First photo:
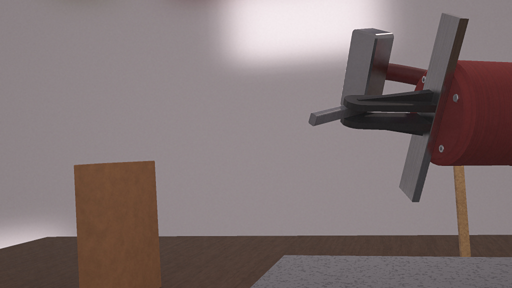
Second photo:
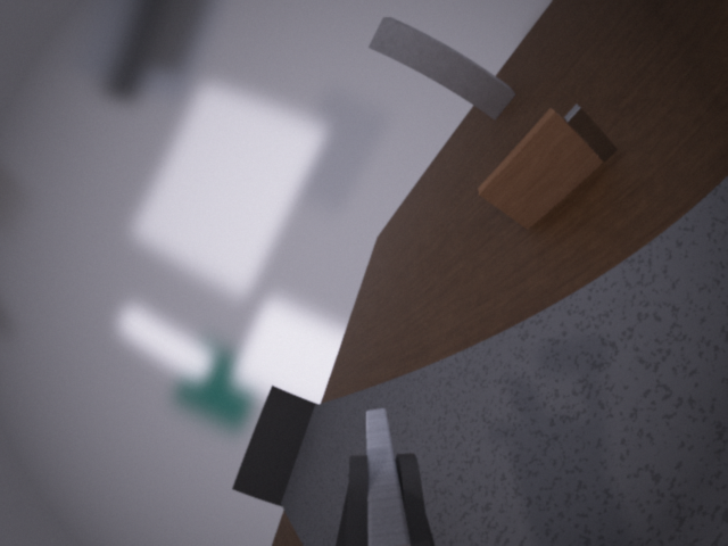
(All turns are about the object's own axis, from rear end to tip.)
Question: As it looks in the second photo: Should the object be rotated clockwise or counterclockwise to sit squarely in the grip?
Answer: Clockwise

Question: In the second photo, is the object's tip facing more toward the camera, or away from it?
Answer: Away
